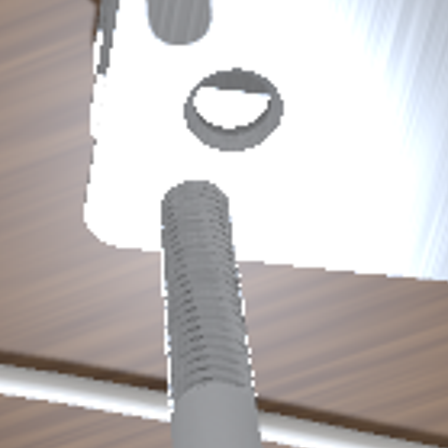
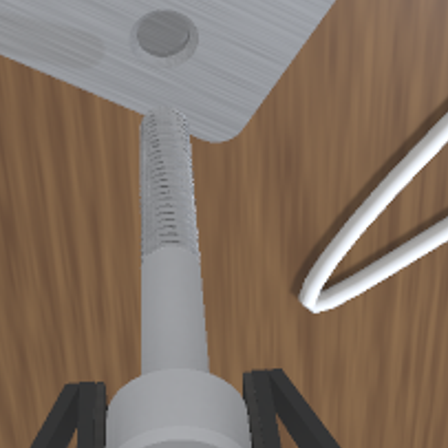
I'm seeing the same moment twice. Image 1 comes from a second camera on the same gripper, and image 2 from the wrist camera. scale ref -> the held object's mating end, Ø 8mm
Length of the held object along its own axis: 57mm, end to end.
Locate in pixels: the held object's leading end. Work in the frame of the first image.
(194, 206)

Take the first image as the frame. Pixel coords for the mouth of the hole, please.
(233, 110)

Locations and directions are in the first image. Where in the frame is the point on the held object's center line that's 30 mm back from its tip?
(214, 421)

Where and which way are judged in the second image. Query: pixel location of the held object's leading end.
(164, 125)

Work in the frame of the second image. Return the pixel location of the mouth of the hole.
(163, 39)

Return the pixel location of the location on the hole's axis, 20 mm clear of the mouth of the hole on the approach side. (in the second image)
(170, 111)

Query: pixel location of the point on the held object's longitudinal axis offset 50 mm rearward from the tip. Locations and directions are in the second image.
(177, 422)

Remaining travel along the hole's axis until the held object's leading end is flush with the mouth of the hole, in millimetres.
16.2 mm

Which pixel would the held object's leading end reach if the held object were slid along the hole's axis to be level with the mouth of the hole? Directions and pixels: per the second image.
(159, 66)

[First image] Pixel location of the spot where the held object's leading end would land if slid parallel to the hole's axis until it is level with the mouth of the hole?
(188, 120)

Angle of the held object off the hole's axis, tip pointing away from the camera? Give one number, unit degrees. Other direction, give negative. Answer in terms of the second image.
1

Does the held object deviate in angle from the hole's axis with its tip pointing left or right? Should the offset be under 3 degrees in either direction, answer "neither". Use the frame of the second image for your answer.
neither

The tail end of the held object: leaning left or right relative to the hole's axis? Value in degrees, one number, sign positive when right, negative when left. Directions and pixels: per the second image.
-1

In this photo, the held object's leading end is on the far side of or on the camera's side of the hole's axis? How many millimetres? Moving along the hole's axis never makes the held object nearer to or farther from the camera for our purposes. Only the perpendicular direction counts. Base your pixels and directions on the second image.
far side, 5.6 mm

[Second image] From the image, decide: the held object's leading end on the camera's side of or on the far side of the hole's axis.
far side

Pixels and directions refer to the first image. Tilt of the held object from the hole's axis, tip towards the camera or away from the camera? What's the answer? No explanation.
away

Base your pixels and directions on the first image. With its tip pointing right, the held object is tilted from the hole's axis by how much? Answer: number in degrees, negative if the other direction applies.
-1

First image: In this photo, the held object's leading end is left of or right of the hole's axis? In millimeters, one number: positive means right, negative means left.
-5.7

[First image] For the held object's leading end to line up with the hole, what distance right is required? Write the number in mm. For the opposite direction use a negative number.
5.7
